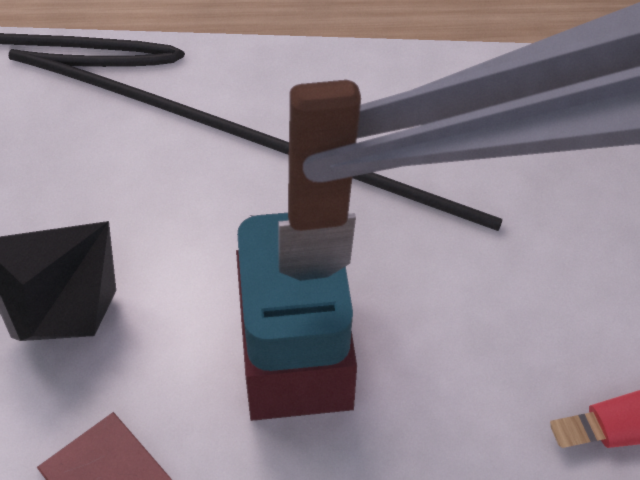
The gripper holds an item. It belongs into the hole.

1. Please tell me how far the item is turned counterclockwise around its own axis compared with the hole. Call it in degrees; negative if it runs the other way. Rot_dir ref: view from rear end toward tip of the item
3
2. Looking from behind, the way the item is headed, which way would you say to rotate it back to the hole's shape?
Clockwise.
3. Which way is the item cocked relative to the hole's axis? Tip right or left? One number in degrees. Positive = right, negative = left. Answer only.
-1
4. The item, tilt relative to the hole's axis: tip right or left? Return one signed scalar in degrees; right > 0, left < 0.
-1
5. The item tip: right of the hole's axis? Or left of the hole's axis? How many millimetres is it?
Right, 5.1 mm
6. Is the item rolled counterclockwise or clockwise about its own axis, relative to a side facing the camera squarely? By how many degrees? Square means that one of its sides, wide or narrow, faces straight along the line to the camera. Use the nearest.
Counterclockwise, 13°
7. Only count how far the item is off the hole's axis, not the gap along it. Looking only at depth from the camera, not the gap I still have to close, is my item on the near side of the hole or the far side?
It's on the far side.
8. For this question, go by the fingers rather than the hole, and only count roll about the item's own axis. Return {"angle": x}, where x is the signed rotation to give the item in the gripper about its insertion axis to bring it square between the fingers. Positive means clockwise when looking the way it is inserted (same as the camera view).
{"angle": 7}
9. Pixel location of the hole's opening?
[299, 309]
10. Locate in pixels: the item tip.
[313, 278]
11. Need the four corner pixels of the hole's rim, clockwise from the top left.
[263, 310], [334, 303], [335, 309], [264, 316]
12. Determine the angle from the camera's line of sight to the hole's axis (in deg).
31°
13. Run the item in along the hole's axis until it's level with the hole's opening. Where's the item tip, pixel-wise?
[313, 294]
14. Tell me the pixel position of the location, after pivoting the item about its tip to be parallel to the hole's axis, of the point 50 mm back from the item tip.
[315, 190]
